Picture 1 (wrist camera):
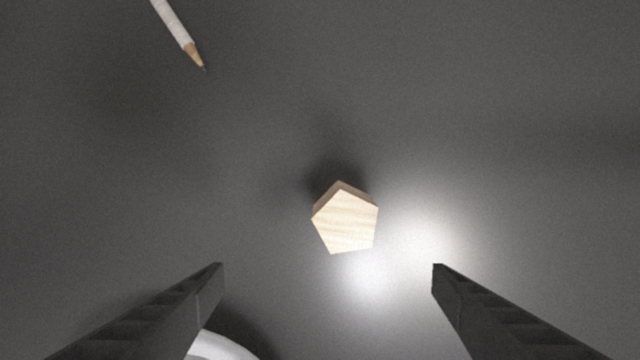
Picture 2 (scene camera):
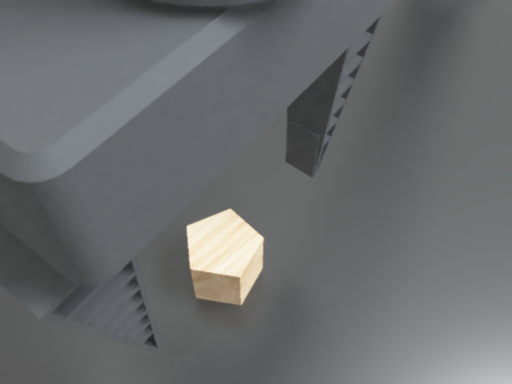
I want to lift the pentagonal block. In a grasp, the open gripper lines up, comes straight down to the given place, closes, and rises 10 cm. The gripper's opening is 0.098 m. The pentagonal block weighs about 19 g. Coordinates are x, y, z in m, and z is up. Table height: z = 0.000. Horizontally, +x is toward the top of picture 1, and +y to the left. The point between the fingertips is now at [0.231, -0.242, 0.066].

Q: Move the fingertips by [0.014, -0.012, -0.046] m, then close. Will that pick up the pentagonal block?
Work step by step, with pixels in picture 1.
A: Open fingertips: [267, 221] and [425, 221]
Their height above the table: 0.020 m
Way in: clear.
The fingers overlap it by 0.013 m from their tips.
Width at the pads: 0.036 m
Once gripped, the pads press on it about 5° from head-on.
Weight: about 19 g
Center of mass: [344, 215], 0.003 m horizontally from the middle of where it's gripped
The pads can hold that.
Answer: Yes.

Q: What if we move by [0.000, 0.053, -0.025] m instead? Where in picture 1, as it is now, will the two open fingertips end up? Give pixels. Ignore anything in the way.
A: [146, 254] and [320, 255]

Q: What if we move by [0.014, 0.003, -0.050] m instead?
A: [246, 218] and [401, 218]

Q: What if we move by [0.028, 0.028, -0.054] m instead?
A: [208, 195] and [360, 195]

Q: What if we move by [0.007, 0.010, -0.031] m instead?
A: [224, 240] and [394, 240]

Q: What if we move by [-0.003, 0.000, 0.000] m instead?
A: [224, 282] and [431, 284]

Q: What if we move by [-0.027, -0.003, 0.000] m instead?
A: [233, 328] and [434, 330]

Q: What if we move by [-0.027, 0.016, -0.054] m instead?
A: [231, 276] and [377, 276]
